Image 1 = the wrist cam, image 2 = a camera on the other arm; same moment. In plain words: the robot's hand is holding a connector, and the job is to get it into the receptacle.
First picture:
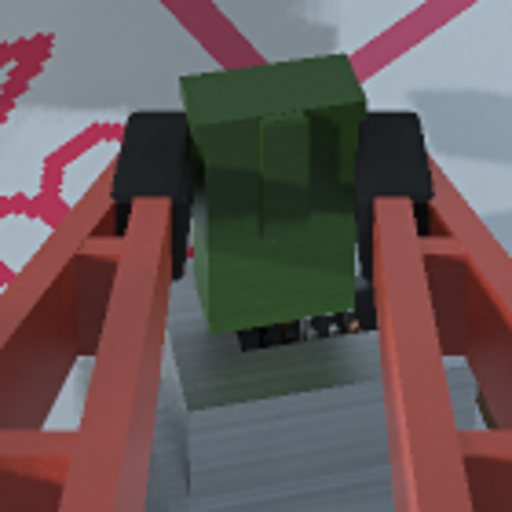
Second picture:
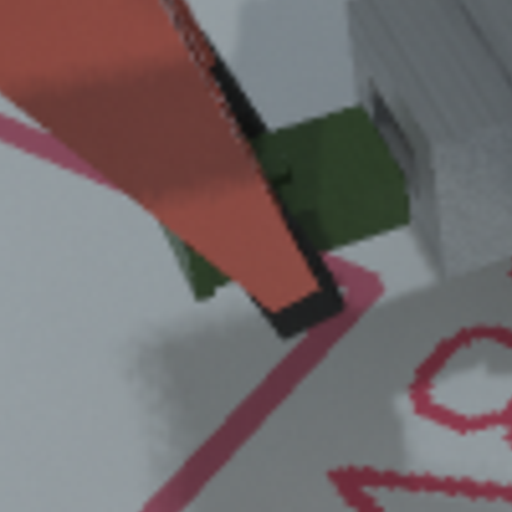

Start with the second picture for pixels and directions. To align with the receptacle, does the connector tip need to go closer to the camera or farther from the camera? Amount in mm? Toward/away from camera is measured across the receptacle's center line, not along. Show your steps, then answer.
The second picture: tip at (387, 162), receptacle at (394, 138)
The first picture: tip at (274, 299), receptacle at (309, 311)
Let g be the gap along the axis, d the offset away from the second picture's camera, and s the offset downward in the second picture
s ≈ 2.2 mm
In the second picture it looks 1.4 mm out along the axis: 0.98 g + 0.21 d = 1.4
In the first picture it looks -3.1 mm across the axis (right is positive): 0.54 d - 0.84 s = -3.1
Solving: g = 1.9 mm, d = -2.3 mm
Final answer: Farther, 2.3 mm
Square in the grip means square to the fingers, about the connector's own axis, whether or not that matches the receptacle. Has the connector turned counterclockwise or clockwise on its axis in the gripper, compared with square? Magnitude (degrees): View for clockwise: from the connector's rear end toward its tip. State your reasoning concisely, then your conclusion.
Across its tip, its midline runs from (384, 139) to (390, 185)
Square in the fingers, that would run from (387, 144) to (387, 180)
So it's rolled about 14° counterclockwise
Final answer: Counterclockwise, 14°
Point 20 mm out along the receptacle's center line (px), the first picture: (310, 131)
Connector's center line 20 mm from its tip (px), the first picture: (273, 118)
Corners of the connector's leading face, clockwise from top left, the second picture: (363, 102), (407, 177), (412, 224), (368, 148)
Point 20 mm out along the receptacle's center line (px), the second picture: (209, 197)
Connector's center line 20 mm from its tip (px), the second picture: (200, 222)
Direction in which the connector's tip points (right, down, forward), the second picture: [0.88, -0.28, 0.38]
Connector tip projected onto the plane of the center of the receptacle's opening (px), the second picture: (405, 157)
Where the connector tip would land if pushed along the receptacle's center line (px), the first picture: (274, 316)
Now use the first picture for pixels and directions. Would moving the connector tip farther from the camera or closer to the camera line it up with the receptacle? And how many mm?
Farther, 0.7 mm
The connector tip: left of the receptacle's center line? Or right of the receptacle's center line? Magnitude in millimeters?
Left, 3.1 mm
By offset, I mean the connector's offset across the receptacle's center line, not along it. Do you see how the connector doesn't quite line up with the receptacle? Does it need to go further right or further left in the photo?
It needs to go further right.
